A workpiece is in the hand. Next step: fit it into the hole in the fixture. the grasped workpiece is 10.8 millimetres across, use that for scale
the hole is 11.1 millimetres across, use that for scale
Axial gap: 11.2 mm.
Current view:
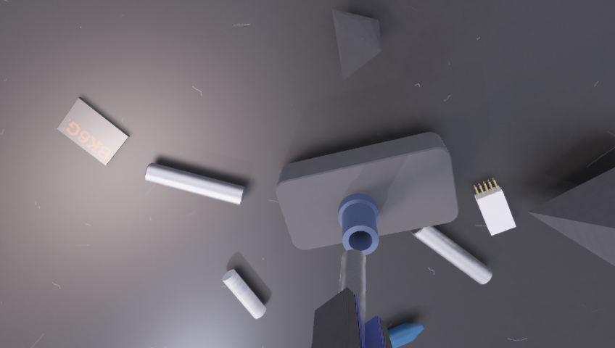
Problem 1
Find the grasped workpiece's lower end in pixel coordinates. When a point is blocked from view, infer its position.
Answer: [354, 257]

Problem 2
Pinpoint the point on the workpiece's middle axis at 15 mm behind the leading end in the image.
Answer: [352, 283]

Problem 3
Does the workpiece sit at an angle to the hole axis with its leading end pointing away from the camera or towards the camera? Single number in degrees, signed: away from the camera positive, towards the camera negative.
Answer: -8

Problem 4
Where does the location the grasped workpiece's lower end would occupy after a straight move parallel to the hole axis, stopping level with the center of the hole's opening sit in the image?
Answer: [353, 242]

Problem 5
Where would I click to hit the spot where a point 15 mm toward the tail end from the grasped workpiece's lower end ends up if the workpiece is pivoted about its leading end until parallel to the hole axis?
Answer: [355, 278]

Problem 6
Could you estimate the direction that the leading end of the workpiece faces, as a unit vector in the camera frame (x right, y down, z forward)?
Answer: [0.12, -0.56, 0.82]

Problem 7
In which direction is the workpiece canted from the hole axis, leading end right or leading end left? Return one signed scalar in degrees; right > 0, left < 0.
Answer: +4

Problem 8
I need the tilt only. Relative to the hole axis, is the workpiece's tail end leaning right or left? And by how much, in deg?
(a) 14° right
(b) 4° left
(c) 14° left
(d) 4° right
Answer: b

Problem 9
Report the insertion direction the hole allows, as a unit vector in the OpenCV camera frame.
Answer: [0.06, -0.43, 0.90]

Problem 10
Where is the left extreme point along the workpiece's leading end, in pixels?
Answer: [343, 257]

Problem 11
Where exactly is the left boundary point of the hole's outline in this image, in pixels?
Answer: [348, 241]

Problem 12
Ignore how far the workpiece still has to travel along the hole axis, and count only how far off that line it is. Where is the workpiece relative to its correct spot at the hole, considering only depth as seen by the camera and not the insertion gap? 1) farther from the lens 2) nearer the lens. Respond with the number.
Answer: 1

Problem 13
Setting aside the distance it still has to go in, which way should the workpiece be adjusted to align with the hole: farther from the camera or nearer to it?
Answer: Nearer

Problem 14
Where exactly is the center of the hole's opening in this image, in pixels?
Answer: [360, 240]

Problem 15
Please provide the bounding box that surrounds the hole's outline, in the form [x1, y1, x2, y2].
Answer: [348, 230, 372, 250]
